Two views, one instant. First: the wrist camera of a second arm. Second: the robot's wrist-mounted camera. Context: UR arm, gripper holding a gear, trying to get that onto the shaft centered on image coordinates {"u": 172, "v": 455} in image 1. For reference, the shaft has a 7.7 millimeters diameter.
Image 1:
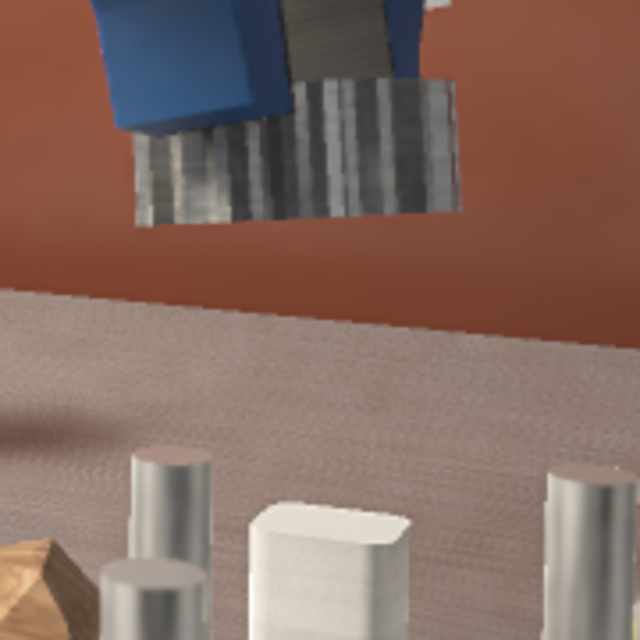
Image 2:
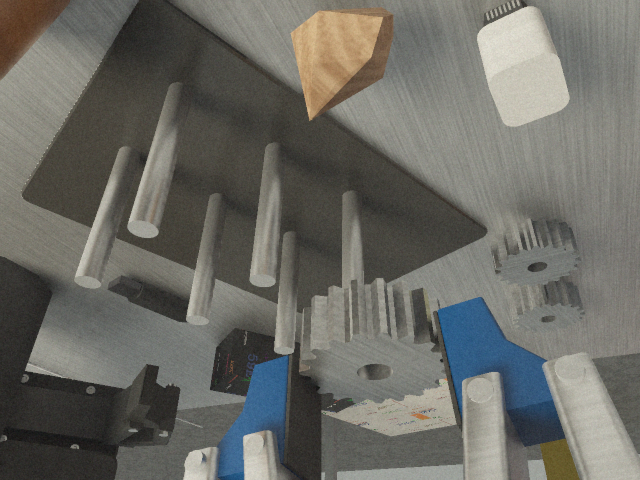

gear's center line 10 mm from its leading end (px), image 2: [374, 356]
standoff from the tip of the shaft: 1.95 cm
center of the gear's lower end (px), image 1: [296, 218]
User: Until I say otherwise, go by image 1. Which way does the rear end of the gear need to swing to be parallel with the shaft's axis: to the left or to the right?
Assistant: right
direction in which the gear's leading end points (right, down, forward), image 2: [0.01, -0.75, 0.66]
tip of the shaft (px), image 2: [262, 280]
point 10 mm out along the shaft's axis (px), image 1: [173, 350]
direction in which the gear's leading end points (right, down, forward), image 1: [0.05, 1.00, -0.04]
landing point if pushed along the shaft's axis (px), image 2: [369, 253]
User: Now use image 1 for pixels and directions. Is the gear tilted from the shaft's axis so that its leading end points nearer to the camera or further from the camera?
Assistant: nearer
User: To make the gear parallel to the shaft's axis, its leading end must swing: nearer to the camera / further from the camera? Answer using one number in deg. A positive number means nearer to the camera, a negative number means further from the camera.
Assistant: -5.5
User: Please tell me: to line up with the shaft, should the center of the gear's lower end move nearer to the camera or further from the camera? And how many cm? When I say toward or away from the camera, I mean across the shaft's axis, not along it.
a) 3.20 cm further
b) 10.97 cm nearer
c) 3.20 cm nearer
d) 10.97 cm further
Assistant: c
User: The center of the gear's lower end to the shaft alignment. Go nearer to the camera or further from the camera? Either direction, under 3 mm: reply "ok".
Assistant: nearer
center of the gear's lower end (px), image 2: [371, 320]
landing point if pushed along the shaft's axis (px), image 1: [293, 393]
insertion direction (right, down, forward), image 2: [0.03, -0.82, 0.57]
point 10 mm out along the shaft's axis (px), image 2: [259, 311]
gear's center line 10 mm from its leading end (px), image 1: [291, 127]
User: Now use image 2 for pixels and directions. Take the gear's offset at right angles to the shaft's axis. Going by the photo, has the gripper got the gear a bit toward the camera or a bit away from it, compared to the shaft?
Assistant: A bit toward the camera, 16.8 mm.
